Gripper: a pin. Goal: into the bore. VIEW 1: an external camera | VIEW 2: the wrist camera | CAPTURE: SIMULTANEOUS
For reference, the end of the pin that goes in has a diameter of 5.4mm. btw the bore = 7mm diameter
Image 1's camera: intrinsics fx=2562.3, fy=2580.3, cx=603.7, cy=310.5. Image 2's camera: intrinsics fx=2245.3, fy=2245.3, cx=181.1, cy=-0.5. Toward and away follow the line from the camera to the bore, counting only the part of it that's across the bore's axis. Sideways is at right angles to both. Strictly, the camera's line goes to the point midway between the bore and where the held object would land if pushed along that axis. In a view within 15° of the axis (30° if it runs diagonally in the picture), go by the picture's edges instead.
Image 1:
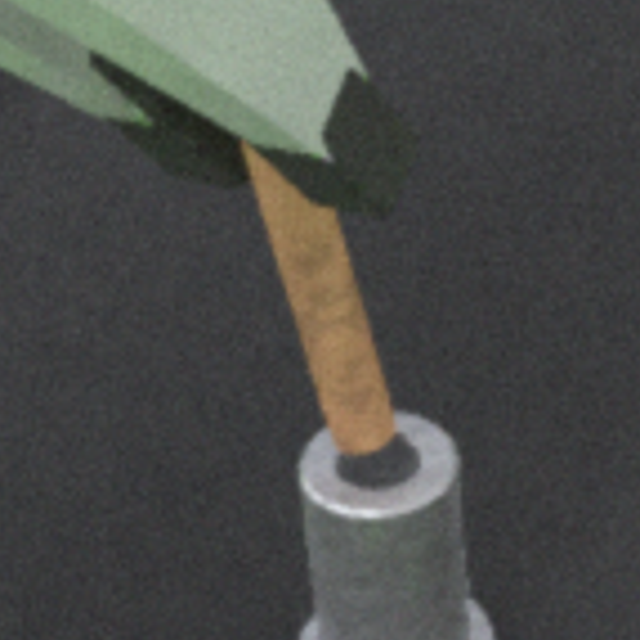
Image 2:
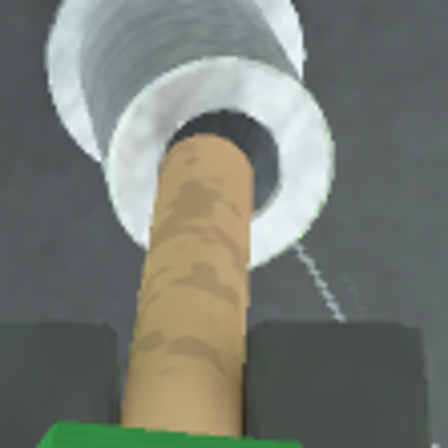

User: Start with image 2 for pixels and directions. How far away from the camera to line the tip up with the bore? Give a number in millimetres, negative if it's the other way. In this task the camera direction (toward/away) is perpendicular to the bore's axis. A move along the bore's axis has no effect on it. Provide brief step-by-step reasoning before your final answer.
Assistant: Image 2: tip at [205, 179], bore at [222, 168]
Image 1: tip at [364, 433], bore at [378, 459]
Let g be the gap along the axis, d the offset away from image 2's camera, and s the offset to the right in image 2
s ≈ -1.1 mm
In image 2 it looks 0.2 mm out along the axis: 0.36 g + 0.93 d + 0.01 s = 0.2
In image 1 it looks 2.3 mm out along the axis: 0.76 g - 0.63 d - 0.17 s = 2.3
Solving: g = 2.2 mm, d = -0.6 mm
Answer: 0.6

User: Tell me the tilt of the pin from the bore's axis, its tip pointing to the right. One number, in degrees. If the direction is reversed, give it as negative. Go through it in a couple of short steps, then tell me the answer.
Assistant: Tip at [205, 179]
20 mm back along its center line: [190, 333]
If it were straight, that would be at [260, 318]
The difference has a component of 70.7 px to the left
At about 20.77 px/mm, that's 70.7 / 20.77 = 3.4 mm
Its tail end leans asin(3.4 / 20) = 10° that way, so its tip points to the right
Answer: 10

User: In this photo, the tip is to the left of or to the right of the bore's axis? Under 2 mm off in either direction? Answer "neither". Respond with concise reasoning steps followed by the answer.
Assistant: Tip at [205, 179], bore at [222, 168]
Gap along the axis ≈ 2.2 mm
Pushed straight in, it lands at [200, 166]
Its miss has a component of 19.2 px to the left
Scale that way ≈ 17.34 px/mm
Offset = 19.2 / 17.34 = 1.1 mm
Answer: neither
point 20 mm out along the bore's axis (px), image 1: [359, 264]
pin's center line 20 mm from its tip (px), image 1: [304, 231]
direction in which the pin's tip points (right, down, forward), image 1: [0.18, 0.81, 0.56]
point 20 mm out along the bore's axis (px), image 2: [278, 303]
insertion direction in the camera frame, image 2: [-0.12, -0.26, 0.96]
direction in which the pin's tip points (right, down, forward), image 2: [0.05, -0.29, 0.95]
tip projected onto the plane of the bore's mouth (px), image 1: [366, 453]

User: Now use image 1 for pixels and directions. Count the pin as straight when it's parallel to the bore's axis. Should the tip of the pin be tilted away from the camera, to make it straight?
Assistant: Yes

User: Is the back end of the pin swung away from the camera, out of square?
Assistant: Yes
